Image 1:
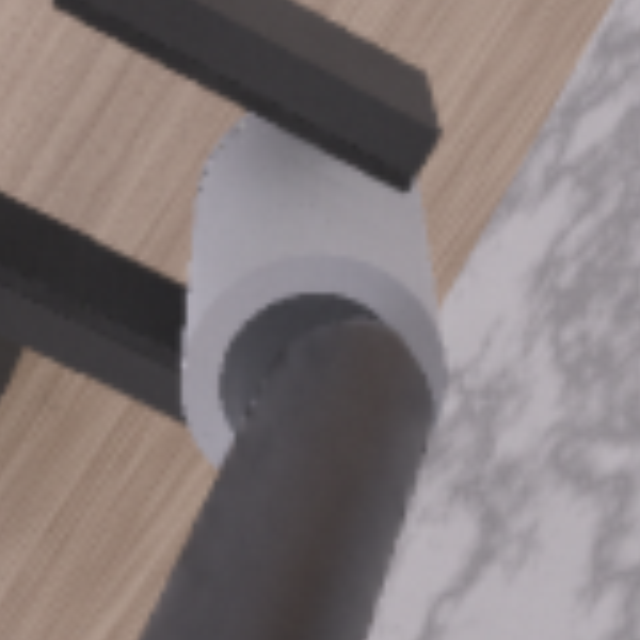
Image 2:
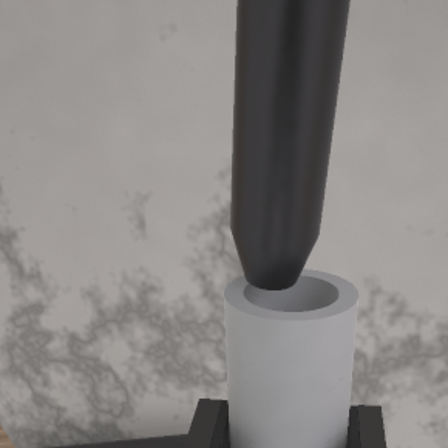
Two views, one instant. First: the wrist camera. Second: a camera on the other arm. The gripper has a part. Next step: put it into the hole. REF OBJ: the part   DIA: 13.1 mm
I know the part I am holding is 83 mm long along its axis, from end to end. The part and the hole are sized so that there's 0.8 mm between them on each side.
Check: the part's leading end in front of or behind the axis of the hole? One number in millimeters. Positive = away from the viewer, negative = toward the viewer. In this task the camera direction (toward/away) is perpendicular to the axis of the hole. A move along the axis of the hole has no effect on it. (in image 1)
-1.5
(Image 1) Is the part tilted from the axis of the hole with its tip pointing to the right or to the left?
right
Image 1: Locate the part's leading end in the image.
x=361, y=370
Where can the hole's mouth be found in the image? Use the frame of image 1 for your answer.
x=313, y=385
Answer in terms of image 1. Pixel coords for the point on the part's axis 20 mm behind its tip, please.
x=318, y=479
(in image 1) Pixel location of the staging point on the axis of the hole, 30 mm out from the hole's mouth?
x=319, y=560
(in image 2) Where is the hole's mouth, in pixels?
x=291, y=292
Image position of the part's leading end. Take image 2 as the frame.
x=270, y=276
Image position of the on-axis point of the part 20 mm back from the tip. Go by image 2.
x=281, y=141
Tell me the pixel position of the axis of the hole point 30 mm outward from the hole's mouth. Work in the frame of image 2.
x=296, y=65
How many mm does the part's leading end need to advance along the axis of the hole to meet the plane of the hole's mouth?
1.6 mm
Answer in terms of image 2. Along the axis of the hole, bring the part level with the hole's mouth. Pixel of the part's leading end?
x=270, y=286
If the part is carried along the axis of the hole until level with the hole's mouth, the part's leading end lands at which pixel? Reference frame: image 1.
x=360, y=362
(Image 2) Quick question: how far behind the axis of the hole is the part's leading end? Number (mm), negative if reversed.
2.5
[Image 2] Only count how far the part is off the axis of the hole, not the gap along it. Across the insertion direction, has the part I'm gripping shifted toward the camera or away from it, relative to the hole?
It has shifted away from the camera.
